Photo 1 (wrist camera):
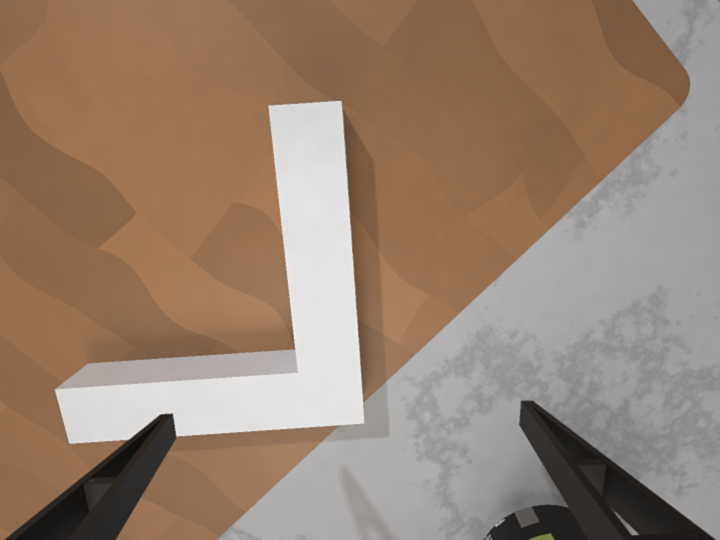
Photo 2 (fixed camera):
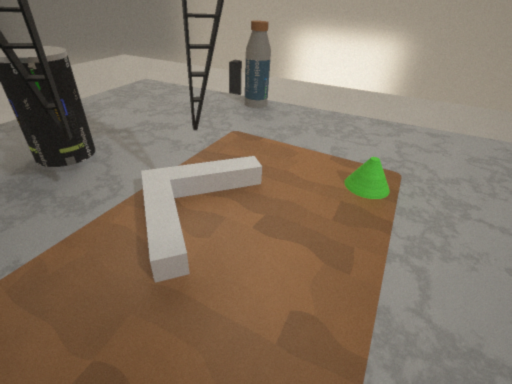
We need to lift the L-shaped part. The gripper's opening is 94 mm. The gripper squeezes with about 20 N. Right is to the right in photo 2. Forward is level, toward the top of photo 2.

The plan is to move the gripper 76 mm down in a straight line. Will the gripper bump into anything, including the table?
No
